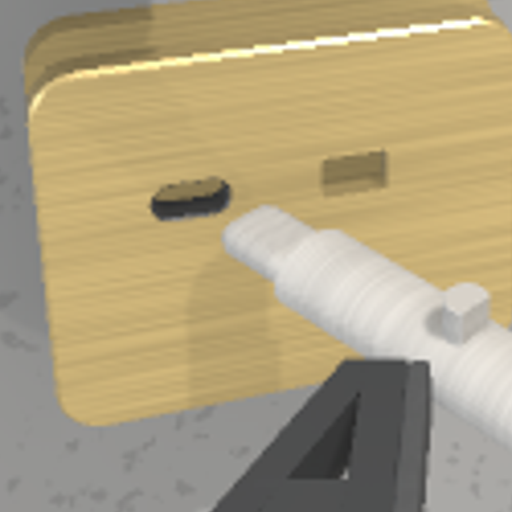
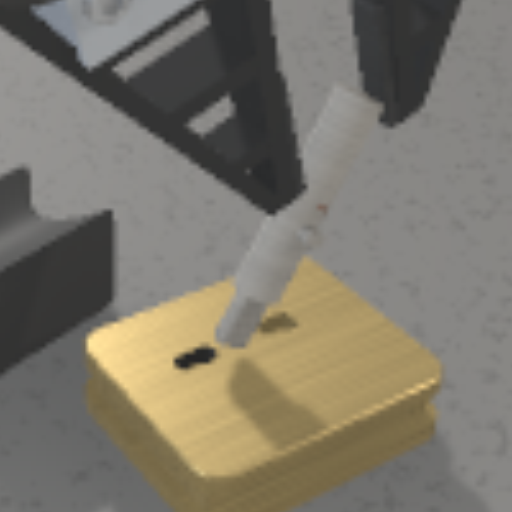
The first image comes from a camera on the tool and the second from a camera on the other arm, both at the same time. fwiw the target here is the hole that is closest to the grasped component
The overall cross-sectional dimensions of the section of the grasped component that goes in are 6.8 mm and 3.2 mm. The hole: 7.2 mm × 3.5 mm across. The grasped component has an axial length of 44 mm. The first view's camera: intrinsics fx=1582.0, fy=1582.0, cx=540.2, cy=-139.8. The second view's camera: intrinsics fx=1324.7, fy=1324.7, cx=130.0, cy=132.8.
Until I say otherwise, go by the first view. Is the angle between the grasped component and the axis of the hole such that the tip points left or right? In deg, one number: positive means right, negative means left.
-29

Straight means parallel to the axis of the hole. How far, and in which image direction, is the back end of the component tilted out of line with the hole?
29° to the right

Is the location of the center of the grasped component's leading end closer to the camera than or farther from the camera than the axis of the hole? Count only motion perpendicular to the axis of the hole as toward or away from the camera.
farther

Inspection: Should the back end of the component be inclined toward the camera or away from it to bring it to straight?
The back end should be inclined 7° toward the camera.

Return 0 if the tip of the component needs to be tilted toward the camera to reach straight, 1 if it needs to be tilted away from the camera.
1

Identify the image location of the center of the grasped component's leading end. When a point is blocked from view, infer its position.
(246, 226)

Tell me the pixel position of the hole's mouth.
(191, 200)

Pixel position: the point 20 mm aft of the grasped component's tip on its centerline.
(394, 317)

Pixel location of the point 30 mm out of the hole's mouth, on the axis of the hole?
(241, 400)

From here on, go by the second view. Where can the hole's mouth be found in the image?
(196, 358)

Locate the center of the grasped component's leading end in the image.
(228, 342)

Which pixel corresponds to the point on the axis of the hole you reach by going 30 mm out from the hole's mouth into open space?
(199, 198)

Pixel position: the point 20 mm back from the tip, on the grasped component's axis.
(287, 233)

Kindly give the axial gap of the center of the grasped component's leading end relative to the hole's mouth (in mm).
3

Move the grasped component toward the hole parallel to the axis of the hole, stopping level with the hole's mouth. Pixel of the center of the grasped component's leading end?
(228, 355)

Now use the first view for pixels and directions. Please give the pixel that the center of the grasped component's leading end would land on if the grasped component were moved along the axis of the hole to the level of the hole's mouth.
(242, 211)
